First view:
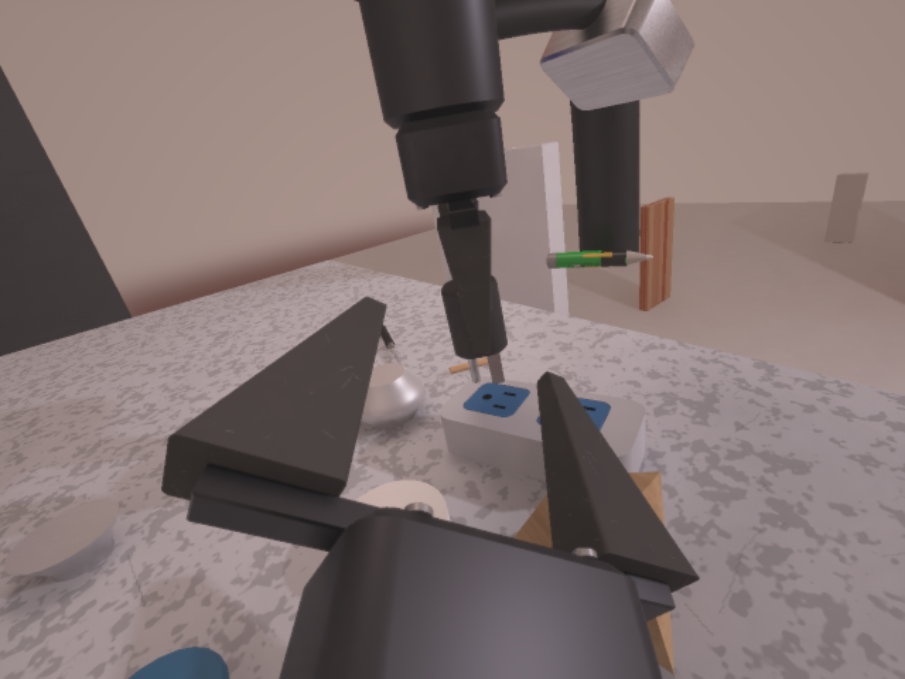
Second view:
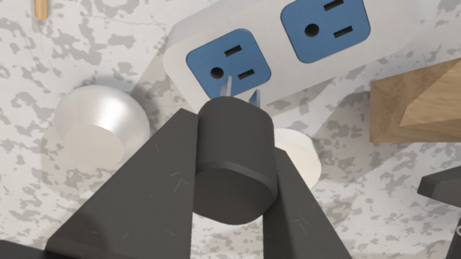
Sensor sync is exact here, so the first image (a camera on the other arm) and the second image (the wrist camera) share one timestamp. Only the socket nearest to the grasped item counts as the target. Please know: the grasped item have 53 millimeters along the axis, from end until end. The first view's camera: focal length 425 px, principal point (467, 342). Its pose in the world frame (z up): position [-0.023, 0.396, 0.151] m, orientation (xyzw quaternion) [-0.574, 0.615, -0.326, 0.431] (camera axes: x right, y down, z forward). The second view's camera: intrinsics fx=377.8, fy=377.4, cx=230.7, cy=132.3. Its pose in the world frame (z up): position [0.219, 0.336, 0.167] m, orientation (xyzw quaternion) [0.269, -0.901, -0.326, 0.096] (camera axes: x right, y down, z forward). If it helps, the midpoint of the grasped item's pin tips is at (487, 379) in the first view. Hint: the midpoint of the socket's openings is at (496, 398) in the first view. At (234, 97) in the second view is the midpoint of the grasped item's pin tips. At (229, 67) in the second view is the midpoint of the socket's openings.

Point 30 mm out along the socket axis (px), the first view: (488, 350)
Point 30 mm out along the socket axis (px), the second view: (228, 108)
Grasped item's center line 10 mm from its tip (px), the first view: (484, 362)
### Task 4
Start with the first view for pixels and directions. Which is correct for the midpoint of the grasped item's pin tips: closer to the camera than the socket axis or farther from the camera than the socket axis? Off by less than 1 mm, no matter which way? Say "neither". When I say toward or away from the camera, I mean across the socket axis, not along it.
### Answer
Closer
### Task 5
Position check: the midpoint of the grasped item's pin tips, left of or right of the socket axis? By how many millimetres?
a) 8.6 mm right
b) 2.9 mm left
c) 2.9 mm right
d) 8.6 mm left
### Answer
b
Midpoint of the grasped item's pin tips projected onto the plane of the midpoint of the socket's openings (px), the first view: (491, 403)
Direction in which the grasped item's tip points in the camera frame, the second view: [0.05, -0.65, 0.75]
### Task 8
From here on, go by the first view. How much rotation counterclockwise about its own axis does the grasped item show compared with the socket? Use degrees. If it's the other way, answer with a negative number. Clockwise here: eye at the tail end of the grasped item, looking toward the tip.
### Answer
35
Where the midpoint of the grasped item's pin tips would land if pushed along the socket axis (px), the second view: (234, 77)
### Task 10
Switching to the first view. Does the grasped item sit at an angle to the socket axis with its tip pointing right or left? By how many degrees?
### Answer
2° right
